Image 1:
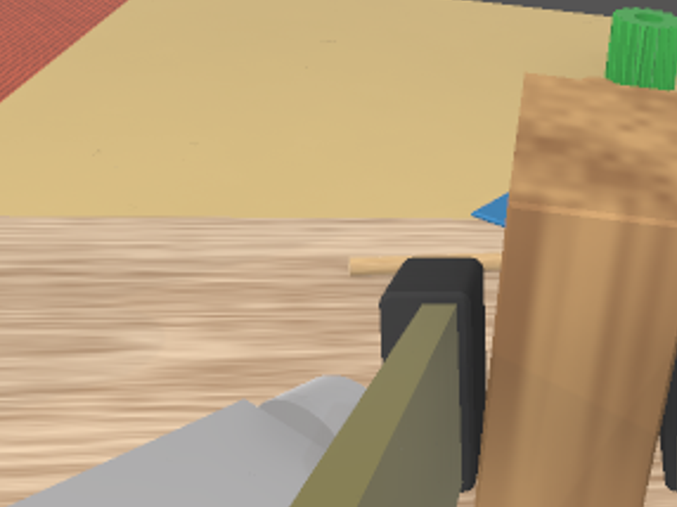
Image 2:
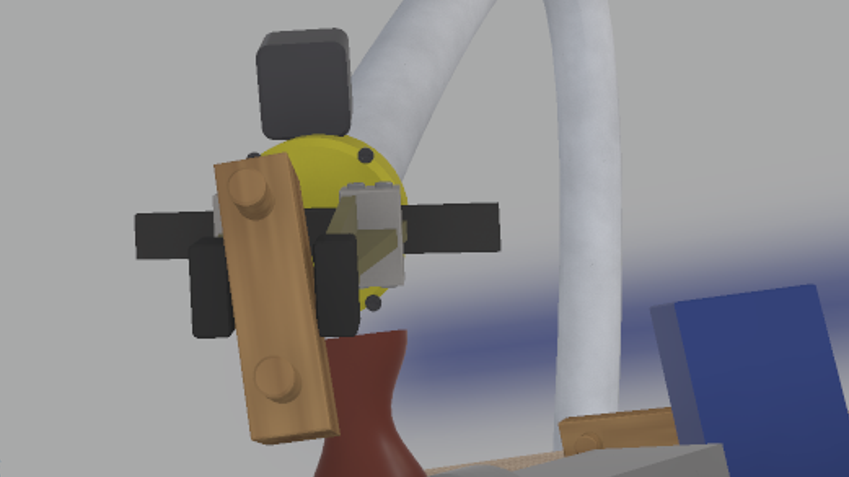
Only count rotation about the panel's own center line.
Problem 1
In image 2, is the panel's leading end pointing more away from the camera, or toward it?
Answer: toward

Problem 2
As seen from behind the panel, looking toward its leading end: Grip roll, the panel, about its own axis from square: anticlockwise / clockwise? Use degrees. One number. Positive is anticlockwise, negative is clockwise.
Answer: -8

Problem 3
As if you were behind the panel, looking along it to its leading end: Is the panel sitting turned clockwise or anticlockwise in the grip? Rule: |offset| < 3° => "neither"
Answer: clockwise
